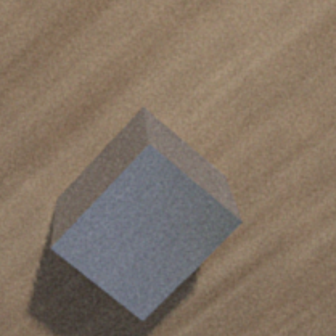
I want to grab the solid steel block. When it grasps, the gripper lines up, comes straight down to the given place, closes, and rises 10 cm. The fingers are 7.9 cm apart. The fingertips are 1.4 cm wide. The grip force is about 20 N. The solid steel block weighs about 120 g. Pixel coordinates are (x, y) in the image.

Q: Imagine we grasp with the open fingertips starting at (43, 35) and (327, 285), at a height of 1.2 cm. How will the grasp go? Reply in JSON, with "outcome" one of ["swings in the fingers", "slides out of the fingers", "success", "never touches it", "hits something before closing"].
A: {"outcome": "success"}
